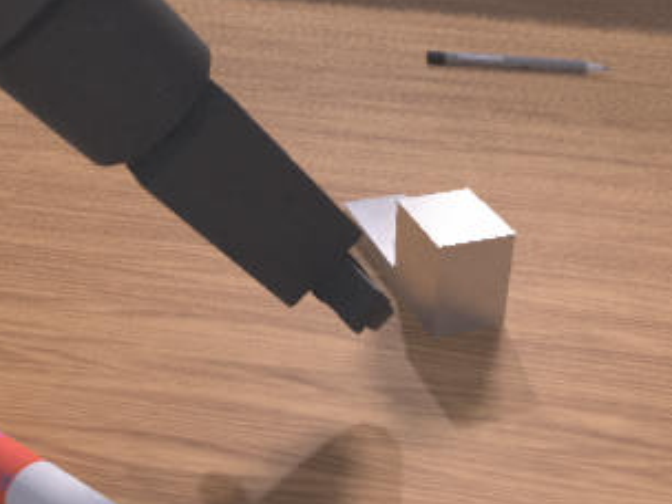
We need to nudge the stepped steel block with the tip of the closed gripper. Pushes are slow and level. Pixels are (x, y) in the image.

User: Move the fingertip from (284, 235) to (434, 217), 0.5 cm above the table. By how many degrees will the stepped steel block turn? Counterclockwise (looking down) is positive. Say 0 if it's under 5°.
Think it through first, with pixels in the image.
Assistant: In the image, it goes mostly right.
The center of mass is at (435, 254). Projected to the push's height, it's at (433, 277).
The push's line passes above the center of mass.
Pushing right, above the center of mass, turns it clockwise.
Answer: -34
